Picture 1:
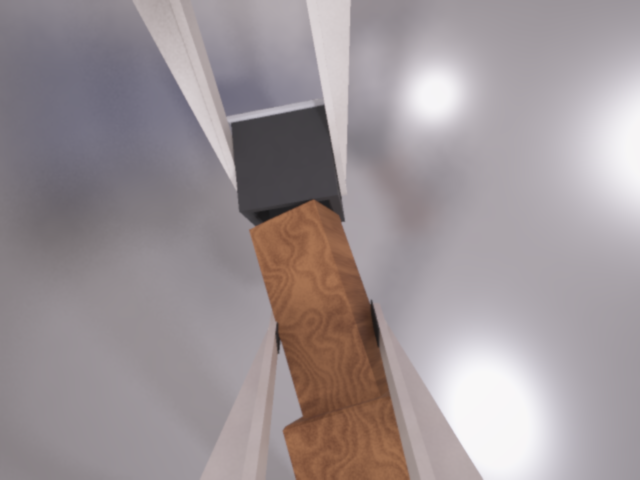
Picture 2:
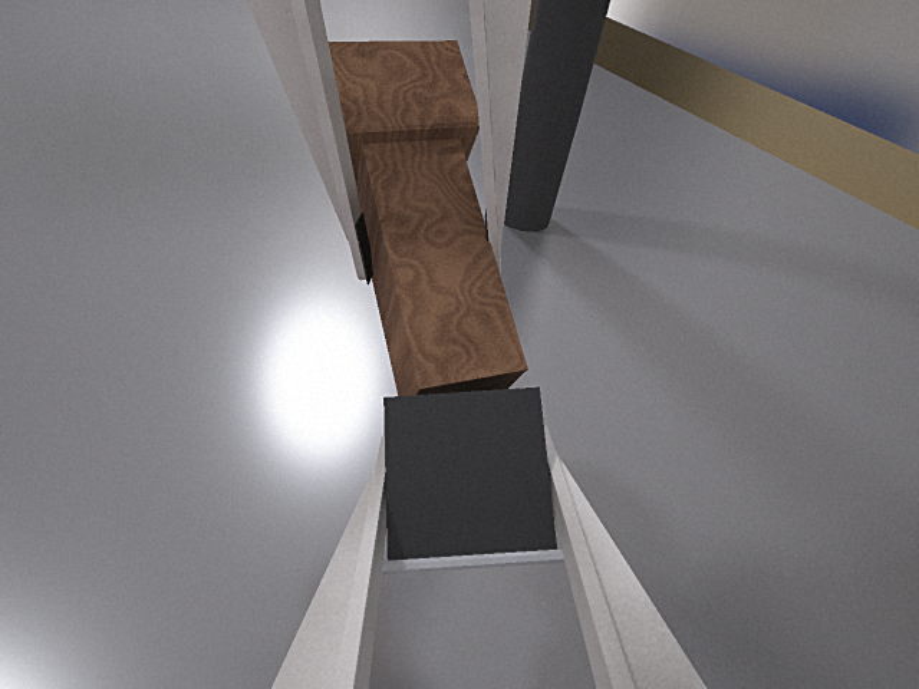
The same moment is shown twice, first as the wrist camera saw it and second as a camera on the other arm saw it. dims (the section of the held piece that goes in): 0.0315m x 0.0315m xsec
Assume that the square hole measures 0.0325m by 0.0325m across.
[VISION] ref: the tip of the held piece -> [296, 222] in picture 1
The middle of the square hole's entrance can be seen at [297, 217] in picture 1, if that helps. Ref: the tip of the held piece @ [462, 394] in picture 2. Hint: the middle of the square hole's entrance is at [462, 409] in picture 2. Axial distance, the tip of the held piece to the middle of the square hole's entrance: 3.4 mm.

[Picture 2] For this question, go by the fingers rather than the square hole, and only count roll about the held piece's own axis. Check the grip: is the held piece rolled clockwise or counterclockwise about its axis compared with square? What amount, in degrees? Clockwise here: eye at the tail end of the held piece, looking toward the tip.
21 degrees counterclockwise
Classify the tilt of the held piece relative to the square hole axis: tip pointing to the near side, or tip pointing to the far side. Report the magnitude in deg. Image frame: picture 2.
1 degree to the far side
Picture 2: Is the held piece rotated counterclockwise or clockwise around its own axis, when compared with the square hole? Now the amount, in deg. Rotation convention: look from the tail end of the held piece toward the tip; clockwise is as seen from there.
14 degrees counterclockwise
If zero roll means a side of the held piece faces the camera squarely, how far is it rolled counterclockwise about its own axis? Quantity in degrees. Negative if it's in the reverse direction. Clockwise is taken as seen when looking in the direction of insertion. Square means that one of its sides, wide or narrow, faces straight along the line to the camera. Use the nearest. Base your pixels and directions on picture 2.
+17
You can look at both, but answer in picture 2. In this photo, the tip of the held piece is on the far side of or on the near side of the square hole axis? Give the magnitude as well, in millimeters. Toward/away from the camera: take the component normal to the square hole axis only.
3.9 mm to the near side
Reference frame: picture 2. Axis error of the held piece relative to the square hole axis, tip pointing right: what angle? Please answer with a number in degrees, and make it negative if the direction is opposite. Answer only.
+10
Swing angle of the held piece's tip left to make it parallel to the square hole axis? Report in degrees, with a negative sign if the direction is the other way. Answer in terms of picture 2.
+10
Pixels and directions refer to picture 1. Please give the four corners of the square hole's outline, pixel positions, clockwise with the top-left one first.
[252, 212], [328, 200], [335, 220], [271, 231]
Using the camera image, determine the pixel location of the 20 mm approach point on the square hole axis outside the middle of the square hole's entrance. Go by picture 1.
[302, 259]
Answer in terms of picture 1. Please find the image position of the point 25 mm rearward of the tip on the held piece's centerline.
[313, 274]
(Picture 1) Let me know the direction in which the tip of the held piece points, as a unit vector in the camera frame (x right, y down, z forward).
[-0.31, -0.91, 0.27]
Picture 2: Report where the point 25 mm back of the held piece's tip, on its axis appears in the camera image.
[442, 317]
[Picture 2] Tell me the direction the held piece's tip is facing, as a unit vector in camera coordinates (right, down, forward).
[0.24, 0.92, -0.30]
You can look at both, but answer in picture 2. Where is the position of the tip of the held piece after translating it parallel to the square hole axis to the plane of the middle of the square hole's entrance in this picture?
[462, 406]
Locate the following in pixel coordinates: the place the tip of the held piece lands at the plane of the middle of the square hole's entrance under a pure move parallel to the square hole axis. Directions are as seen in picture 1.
[295, 214]
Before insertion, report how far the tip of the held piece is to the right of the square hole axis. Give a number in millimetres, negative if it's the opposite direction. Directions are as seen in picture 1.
-0.7
